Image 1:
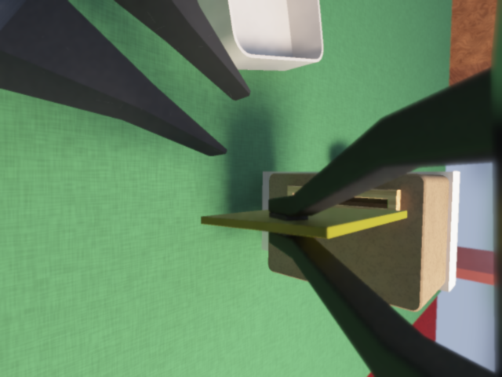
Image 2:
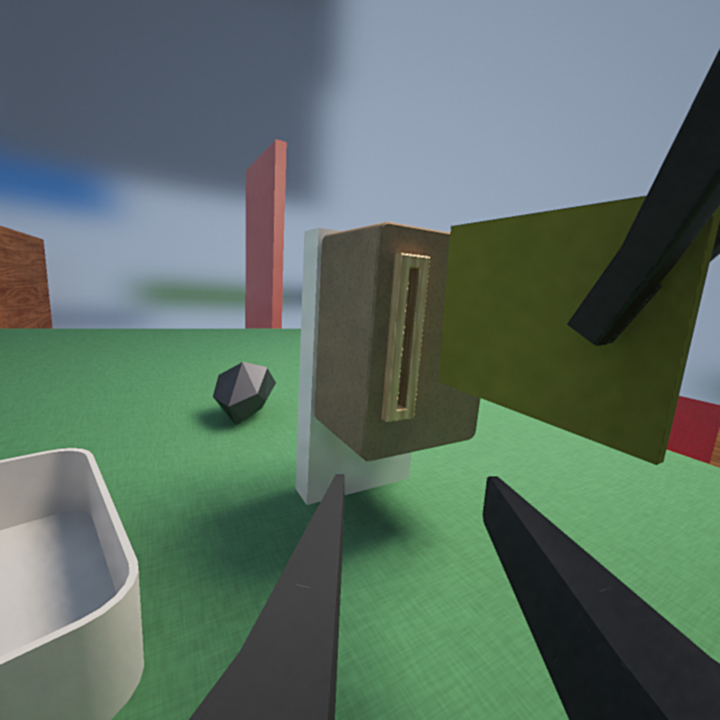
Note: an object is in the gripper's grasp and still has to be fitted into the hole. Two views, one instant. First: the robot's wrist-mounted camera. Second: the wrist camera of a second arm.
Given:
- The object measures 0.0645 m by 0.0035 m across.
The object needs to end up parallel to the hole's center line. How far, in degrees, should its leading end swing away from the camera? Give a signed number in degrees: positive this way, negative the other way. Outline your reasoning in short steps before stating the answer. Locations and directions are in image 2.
If it were straight, the object would be seen about 44° from end-on
It's seen about 43° from end-on
Its tail end leans 44 - 43 = 1° closer to the camera, so its leading end points farther from the camera
So: -1
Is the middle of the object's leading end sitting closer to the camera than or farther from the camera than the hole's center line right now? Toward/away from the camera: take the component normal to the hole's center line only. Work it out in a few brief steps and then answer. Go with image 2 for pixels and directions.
Image 2: leading end at [447, 307], hole at [408, 341]
Image 1: leading end at [346, 211], hole at [334, 200]
Let g be the gap along the axis, d the offset away from image 2's camera, and s the offset downward in image 2
s ≈ -17.7 mm
In image 2 it looks 11.7 mm out along the axis: 0.63 g + 0.77 d + 0.06 s = 11.7
In image 1 it looks 6.9 mm across the axis (down is positive): 0.96 d - 0.29 s = 6.9
Solving: g = 18.0 mm, d = 1.8 mm
So: farther
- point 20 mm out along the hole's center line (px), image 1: [318, 202]
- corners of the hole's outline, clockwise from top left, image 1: [293, 193], [387, 199], [387, 208], [292, 201]
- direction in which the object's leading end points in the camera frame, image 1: [0.68, -0.01, 0.73]
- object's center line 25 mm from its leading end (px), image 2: [495, 313]
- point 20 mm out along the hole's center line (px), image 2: [437, 349]
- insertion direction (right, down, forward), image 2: [-0.49, -0.20, 0.85]
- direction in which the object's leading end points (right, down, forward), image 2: [-0.49, -0.20, 0.85]
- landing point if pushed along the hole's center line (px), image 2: [419, 304]
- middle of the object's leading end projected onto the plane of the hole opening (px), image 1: [360, 209]
